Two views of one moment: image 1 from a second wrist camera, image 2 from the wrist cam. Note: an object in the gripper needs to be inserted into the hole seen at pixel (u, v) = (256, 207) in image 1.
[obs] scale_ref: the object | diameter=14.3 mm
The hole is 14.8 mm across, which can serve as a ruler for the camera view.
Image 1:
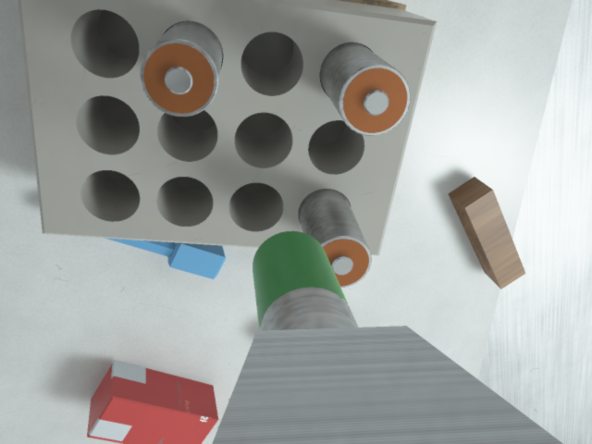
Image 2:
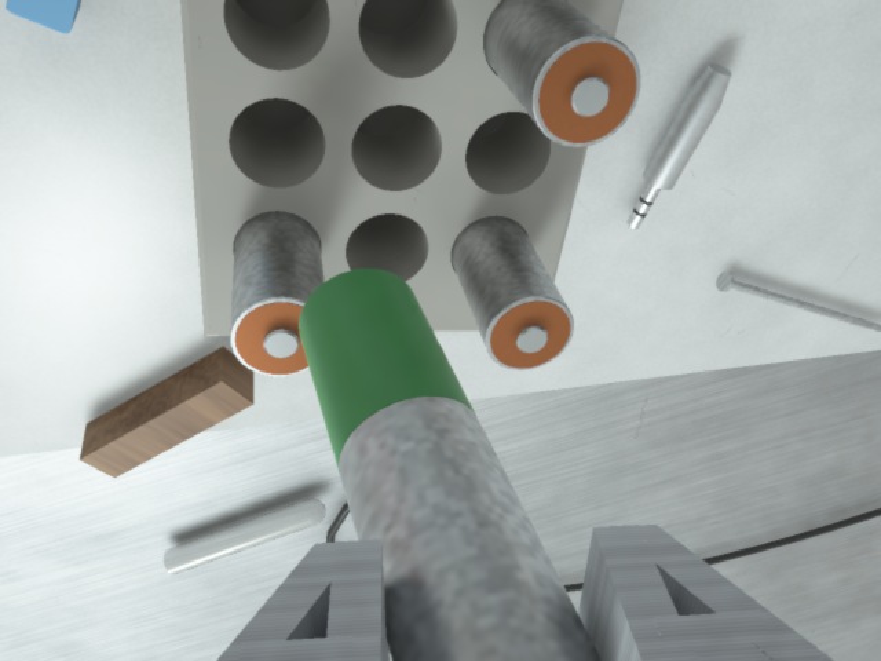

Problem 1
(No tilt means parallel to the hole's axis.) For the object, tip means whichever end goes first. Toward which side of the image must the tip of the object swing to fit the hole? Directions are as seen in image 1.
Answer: Right
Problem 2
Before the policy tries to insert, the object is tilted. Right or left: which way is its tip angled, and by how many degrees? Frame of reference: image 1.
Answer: Left, 2.3 degrees
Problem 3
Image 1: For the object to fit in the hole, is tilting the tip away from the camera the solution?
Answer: No
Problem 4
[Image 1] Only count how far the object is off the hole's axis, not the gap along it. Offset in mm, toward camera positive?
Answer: 8 mm
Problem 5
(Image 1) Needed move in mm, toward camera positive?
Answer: -8 mm
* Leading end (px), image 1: (289,264)
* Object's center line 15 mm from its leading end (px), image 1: (300,304)
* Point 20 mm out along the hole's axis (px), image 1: (259,245)
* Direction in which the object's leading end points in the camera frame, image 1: [-0.13, -0.35, 0.93]
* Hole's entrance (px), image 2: (277,144)
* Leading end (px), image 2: (358,317)
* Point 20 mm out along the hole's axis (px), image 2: (280,202)
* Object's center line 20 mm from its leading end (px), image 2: (405,435)
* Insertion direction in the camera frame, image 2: [-0.19, -0.58, 0.79]
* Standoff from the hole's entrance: 41 mm
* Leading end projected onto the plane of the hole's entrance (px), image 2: (332,171)
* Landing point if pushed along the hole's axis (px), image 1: (275,179)
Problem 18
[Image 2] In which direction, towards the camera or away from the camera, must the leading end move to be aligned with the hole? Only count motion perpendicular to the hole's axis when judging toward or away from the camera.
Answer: Towards
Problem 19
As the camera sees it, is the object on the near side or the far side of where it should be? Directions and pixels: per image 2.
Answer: the far side
